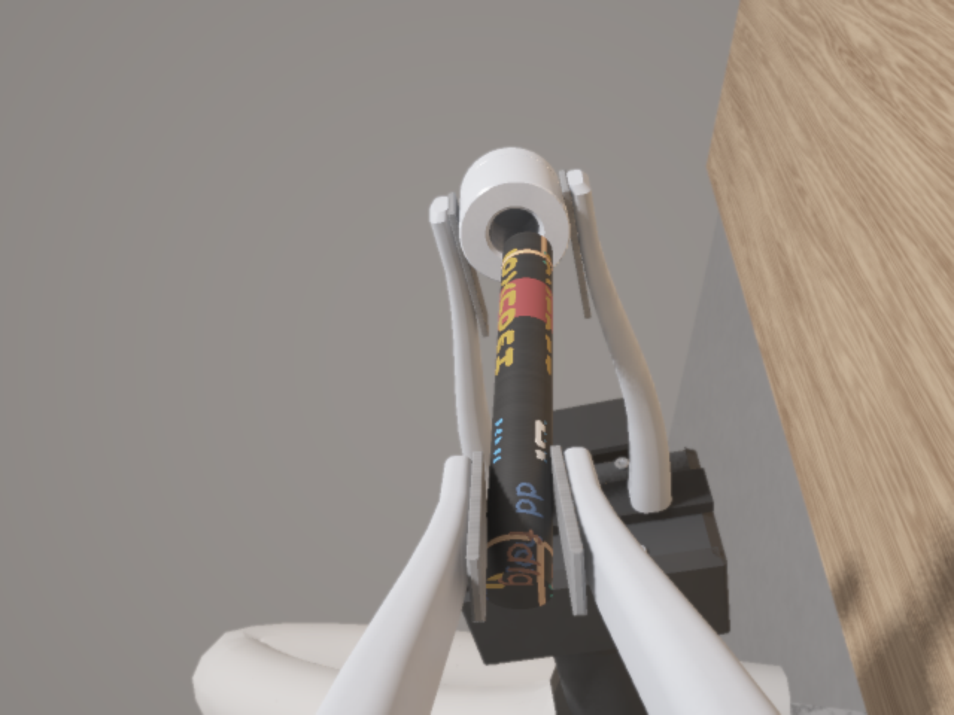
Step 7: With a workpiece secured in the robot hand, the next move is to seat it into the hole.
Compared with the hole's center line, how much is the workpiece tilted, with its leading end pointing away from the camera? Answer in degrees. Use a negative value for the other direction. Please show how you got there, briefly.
If it were straight, the workpiece would be seen about 24° from end-on
It's seen about 38° from end-on
Its tail end leans 38 - 24 = 14° away from the camera, so its leading end points towards the camera
Answer: -14
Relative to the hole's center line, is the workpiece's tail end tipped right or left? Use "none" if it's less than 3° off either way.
Left
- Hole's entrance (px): (514, 234)
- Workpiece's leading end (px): (527, 251)
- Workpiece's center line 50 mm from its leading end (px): (522, 421)
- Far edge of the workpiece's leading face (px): (530, 271)
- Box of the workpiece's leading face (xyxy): [502, 231, 552, 271]
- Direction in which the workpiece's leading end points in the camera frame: [0.06, -0.71, 0.71]
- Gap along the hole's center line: 10.7 mm
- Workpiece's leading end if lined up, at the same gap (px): (516, 252)
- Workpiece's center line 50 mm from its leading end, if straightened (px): (543, 366)
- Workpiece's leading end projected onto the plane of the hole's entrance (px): (525, 233)
